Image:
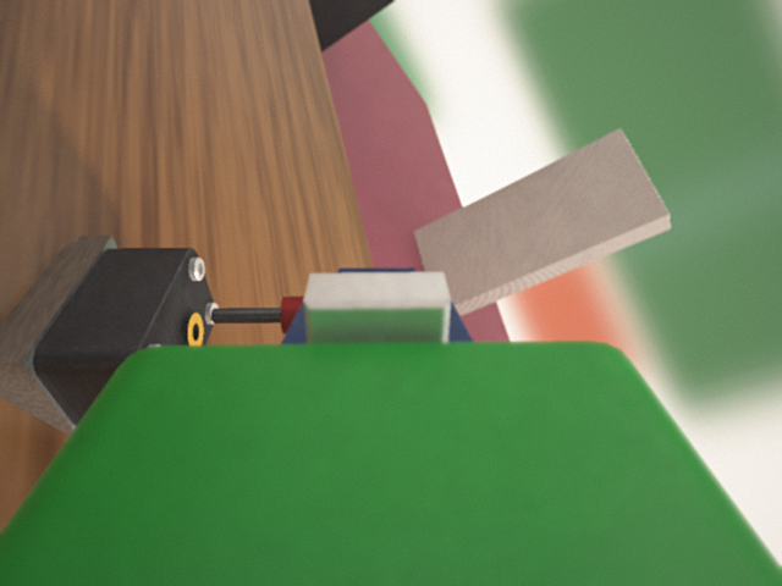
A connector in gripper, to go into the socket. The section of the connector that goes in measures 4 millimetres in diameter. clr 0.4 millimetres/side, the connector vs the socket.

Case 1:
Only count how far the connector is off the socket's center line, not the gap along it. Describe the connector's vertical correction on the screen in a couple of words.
Move it down

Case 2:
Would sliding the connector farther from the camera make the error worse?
No

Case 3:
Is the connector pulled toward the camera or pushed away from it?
pulled

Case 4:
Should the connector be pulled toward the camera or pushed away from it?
pushed
